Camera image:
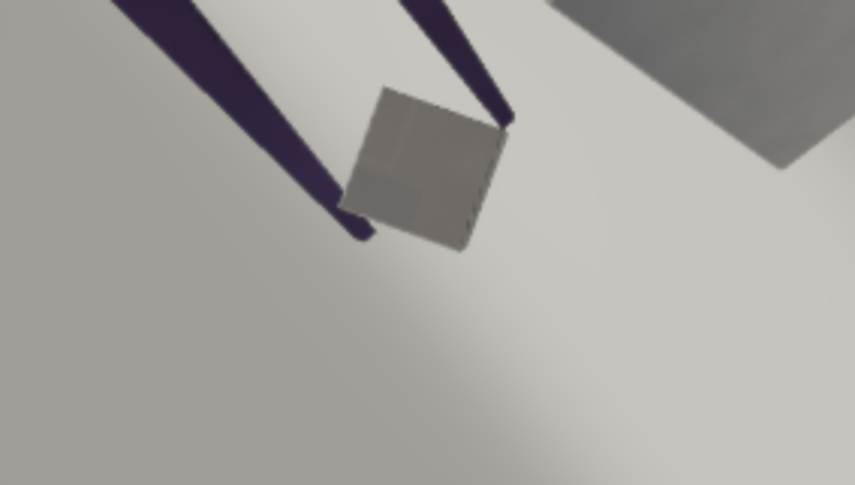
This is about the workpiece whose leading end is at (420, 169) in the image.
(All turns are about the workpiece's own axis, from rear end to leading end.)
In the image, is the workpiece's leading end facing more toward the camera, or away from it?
toward
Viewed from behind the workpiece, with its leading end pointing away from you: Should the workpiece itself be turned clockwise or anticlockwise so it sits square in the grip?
anticlockwise
